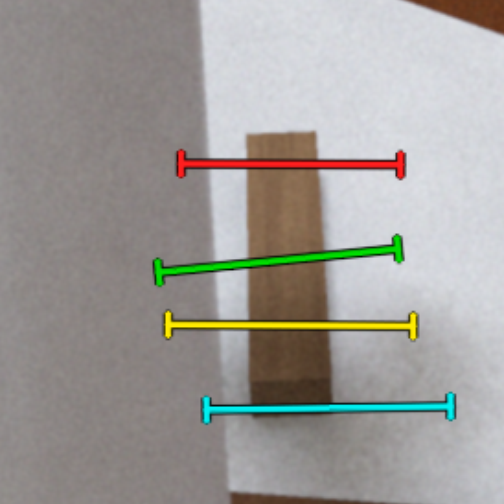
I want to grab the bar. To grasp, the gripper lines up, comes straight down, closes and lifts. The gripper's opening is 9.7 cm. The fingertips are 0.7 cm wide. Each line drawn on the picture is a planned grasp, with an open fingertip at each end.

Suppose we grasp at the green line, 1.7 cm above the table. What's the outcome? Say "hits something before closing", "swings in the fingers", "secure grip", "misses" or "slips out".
secure grip
